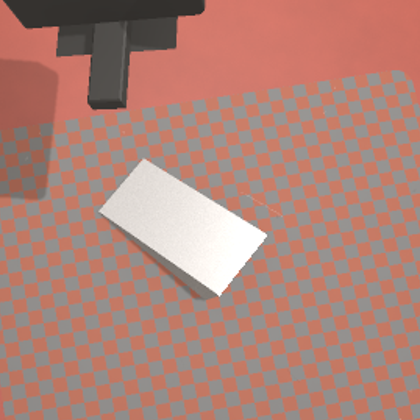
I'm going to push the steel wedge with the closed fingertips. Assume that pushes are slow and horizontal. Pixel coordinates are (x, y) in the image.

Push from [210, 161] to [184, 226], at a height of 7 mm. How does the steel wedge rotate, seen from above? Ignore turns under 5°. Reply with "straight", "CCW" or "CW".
CCW
